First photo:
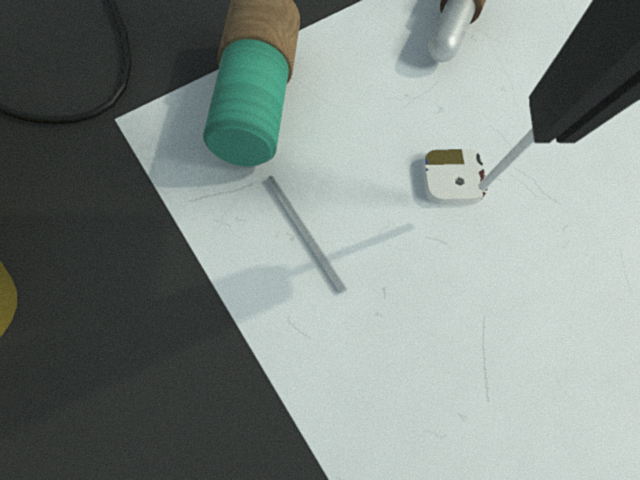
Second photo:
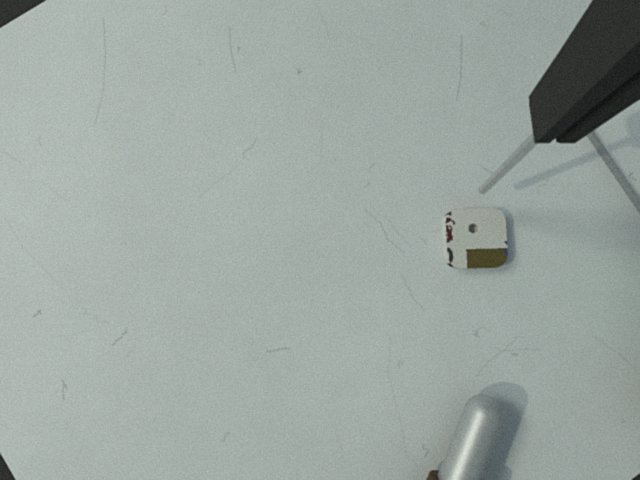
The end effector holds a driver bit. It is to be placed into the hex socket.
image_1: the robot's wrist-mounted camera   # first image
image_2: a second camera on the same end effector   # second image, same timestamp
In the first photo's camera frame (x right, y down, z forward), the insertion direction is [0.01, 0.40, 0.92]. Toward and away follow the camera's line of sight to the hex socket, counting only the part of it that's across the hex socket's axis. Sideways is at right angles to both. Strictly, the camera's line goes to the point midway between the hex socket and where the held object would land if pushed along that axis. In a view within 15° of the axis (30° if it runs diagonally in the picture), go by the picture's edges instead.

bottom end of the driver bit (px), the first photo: (482, 186)
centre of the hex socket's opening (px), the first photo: (459, 181)
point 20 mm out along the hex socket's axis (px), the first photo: (476, 150)
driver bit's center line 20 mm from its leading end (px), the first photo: (506, 162)
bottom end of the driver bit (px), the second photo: (482, 190)
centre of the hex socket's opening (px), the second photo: (473, 228)
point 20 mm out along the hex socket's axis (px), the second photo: (495, 220)
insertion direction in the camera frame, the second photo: [-0.01, 0.10, 1.00]
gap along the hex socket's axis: 14.7 mm
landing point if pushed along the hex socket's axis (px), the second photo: (467, 198)
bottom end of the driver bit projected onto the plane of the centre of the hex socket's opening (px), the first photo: (468, 207)
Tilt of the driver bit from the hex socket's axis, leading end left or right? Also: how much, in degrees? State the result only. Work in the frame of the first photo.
left, 5°
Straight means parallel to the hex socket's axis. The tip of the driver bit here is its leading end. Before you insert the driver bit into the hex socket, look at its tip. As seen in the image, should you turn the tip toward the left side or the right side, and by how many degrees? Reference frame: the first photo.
The right side, 5 degrees
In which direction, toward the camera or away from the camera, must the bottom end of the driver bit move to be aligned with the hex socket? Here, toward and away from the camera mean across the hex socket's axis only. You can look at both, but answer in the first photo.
away
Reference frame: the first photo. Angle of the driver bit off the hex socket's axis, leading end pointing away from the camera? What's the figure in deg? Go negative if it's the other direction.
7
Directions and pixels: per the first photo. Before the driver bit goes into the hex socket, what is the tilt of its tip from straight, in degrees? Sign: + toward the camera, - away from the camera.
-7°
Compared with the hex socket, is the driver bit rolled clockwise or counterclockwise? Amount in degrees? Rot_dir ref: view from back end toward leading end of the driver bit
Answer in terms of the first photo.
Hard to tell from this view: probably between 9° clockwise and 20° counterclockwise. I'd look again from closer, or from another side.
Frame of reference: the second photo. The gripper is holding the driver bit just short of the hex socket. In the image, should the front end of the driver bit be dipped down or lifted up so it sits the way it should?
up
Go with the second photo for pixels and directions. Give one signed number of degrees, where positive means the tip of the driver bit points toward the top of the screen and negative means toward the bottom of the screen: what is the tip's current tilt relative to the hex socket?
-8
